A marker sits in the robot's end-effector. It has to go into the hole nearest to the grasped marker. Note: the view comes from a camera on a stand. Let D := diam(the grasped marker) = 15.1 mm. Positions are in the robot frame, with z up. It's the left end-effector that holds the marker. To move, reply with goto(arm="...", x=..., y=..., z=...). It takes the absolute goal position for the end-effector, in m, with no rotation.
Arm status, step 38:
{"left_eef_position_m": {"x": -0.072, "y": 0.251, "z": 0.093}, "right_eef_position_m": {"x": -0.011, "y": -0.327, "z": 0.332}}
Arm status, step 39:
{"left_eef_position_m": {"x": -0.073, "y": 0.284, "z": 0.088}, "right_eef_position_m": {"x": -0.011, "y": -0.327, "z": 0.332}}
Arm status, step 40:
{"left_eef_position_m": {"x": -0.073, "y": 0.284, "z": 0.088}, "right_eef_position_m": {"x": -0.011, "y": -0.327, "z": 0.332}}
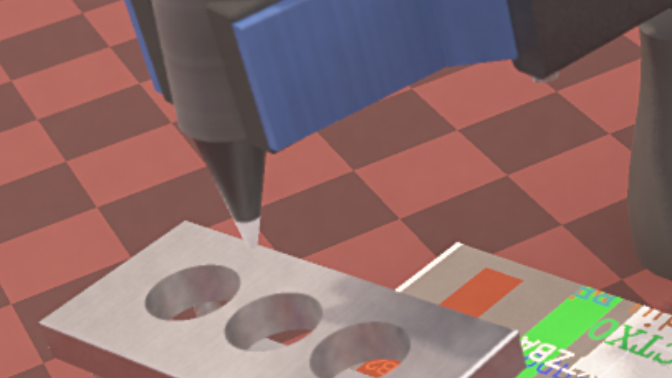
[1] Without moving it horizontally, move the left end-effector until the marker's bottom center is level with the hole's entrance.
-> goto(arm="left", x=-0.073, y=0.284, z=0.074)
